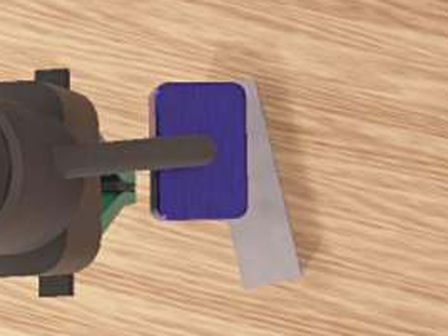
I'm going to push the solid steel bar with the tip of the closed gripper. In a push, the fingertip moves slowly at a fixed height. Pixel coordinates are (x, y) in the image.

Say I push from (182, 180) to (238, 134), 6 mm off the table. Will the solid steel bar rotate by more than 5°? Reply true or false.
true
